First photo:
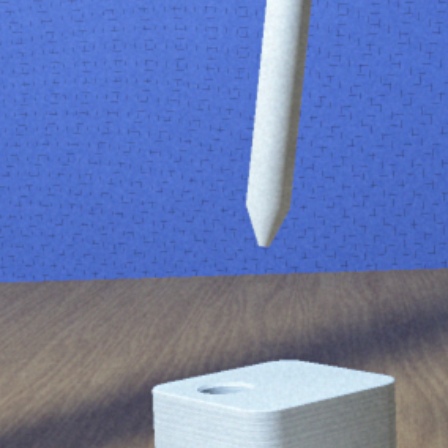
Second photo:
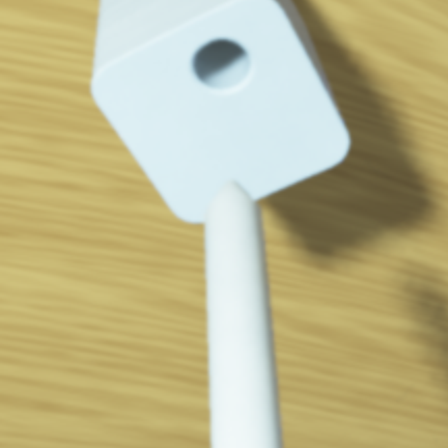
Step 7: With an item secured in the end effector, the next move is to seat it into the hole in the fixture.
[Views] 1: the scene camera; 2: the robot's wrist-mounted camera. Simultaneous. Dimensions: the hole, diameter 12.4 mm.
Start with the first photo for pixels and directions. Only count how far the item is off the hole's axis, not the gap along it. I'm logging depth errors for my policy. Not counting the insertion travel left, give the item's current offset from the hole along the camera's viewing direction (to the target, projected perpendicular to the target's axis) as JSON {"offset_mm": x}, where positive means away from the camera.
{"offset_mm": 1.6}
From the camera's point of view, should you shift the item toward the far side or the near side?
The near side
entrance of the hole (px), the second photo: [222, 66]
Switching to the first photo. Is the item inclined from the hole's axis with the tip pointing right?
no
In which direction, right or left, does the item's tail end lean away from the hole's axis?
right
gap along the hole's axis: 0.0345 m
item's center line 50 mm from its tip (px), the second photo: [243, 375]
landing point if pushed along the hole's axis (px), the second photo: [219, 109]
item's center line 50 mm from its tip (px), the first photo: [285, 41]
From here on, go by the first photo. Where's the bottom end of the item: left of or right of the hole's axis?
right
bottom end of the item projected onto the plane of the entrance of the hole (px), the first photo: [269, 384]
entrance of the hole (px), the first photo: [225, 388]
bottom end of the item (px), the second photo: [231, 184]
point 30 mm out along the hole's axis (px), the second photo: [233, 126]
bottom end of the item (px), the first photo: [264, 245]
